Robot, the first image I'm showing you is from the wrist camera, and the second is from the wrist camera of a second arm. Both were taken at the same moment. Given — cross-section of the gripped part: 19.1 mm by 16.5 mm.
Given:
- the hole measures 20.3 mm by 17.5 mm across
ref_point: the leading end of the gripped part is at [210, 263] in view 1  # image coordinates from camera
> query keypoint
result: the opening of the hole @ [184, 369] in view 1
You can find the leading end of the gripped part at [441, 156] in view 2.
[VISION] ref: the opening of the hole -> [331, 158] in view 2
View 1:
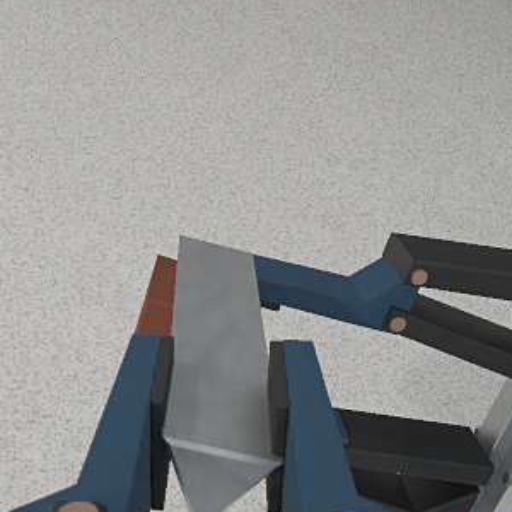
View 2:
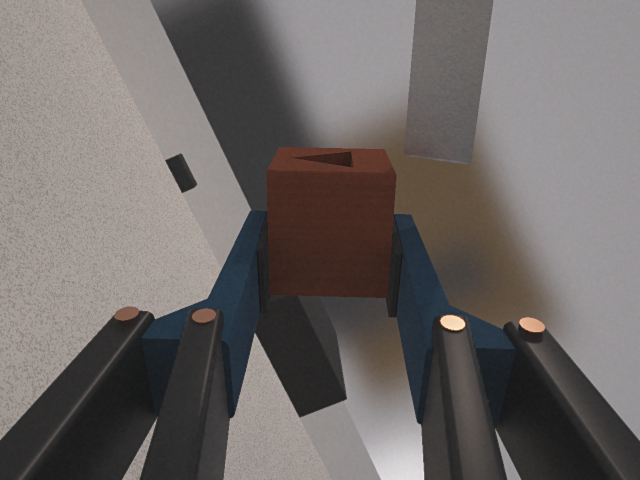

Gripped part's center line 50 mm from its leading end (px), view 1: [212, 348]
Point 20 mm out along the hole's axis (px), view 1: [180, 404]
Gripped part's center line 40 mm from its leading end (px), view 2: [459, 2]
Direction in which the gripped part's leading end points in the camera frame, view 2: [-0.01, 0.92, 0.40]
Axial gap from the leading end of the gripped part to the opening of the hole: 0.7 mm
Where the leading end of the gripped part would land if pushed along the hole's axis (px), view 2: [441, 159]
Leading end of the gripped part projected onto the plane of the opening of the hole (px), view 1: [210, 262]

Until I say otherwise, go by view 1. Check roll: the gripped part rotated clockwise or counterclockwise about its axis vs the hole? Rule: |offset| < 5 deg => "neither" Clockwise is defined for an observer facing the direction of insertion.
neither

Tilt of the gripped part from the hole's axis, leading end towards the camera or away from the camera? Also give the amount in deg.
Towards, 1 deg

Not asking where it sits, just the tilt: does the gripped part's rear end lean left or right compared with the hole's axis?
Right

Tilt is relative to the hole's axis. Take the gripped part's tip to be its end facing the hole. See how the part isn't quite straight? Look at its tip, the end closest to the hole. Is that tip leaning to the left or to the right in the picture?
Left

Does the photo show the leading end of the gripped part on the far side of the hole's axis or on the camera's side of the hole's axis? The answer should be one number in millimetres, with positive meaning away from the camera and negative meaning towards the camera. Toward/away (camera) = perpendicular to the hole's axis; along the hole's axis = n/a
-31.3

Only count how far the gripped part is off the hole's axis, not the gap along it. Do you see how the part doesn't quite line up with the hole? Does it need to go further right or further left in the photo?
It needs to go further left.

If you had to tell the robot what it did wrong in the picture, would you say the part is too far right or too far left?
I'd say it's too far right.

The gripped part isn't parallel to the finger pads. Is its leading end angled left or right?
Left
